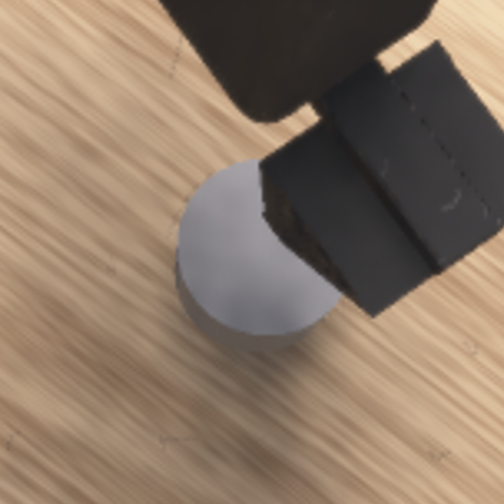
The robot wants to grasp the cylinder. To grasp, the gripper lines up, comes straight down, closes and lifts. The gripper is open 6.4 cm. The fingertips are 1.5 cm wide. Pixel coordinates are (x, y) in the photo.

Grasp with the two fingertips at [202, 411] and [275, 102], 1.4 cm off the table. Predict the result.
It's held firmly, and lifts cleanly.
